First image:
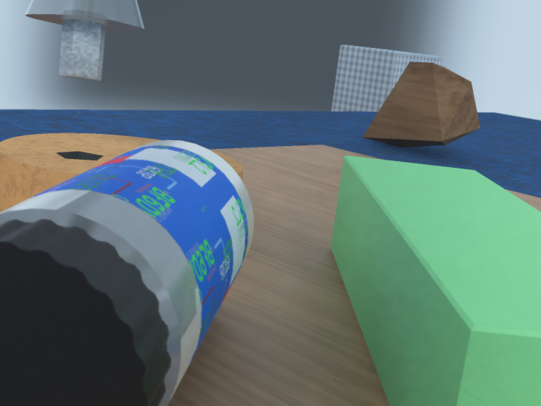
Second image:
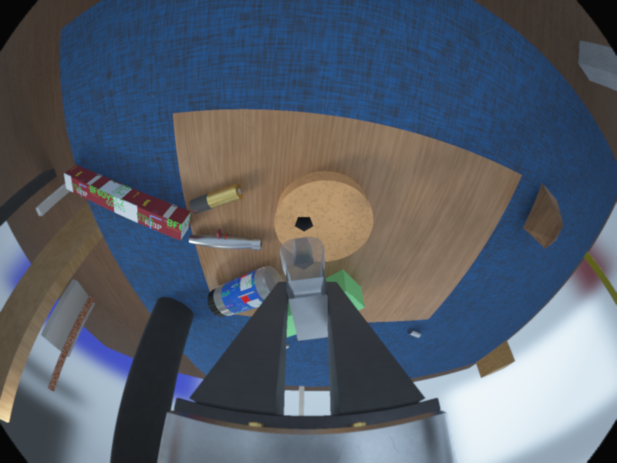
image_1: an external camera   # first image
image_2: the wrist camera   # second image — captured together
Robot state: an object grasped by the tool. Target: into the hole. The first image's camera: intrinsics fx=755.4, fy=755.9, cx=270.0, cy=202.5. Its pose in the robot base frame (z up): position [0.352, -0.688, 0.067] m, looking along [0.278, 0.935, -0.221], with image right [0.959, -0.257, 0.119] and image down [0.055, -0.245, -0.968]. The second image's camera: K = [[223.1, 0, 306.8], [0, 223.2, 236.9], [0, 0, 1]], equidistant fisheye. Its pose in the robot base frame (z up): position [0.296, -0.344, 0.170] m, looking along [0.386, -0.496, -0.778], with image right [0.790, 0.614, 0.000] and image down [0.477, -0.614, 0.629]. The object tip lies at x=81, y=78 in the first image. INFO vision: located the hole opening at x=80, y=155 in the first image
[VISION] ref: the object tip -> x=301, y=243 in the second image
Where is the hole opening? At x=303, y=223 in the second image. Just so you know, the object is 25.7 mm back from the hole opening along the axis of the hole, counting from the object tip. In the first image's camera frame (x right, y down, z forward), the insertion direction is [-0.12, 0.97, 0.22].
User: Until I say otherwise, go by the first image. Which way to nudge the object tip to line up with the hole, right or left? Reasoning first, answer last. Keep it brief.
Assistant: Tip at x=81, y=78, hole at x=80, y=155
Gap along the axis ≈ 25.7 mm
Pushed straight in, it lands at x=76, y=155
Its miss has a component of 4.0 px left
Scale that way ≈ 3.1 px/mm
Offset = 4.0 / 3.1 = 1.3 mm
So: Right
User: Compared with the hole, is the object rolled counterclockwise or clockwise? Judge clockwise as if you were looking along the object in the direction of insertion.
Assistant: Counterclockwise
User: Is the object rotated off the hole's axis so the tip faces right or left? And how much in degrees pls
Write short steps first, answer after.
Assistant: Tip at x=81, y=78
20 mm back along its center line: x=86, y=16
If it were straight, that would be at x=85, y=15
The difference has a component of 1.1 px right
At about 3.22 px/mm, that's 1.1 / 3.22 = 0.3 mm
Its back end leans asin(0.3 / 20) = 1° that way, so its tip points left
So: Left, 1°
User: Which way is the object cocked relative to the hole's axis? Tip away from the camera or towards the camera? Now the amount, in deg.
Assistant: Towards, 7°
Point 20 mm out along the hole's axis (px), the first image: x=83, y=95
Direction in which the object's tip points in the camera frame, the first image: [-0.11, 0.99, 0.10]
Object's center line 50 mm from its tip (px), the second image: x=307, y=294
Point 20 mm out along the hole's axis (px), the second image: x=303, y=238
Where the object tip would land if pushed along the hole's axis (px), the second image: x=301, y=223
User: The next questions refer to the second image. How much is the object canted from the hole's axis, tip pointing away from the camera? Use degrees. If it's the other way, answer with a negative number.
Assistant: +5
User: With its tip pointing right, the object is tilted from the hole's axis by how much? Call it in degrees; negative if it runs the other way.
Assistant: -5
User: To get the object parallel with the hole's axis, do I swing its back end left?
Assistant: Yes
